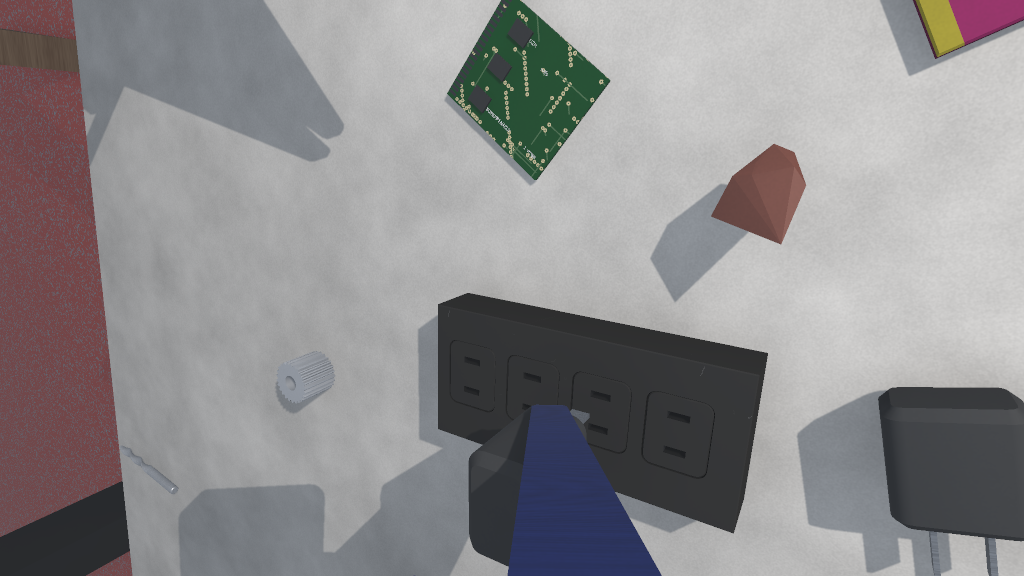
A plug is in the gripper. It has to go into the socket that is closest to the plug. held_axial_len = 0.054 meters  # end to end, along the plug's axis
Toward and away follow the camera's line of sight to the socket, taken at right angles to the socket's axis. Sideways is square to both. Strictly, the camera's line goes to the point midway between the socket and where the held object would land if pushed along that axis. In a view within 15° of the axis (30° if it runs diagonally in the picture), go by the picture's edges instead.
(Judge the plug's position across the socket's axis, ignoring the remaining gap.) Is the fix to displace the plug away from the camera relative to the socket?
No

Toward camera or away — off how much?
4.0 mm away from the camera.

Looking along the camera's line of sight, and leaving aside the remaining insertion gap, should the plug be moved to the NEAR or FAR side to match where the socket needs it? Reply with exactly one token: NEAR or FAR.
NEAR
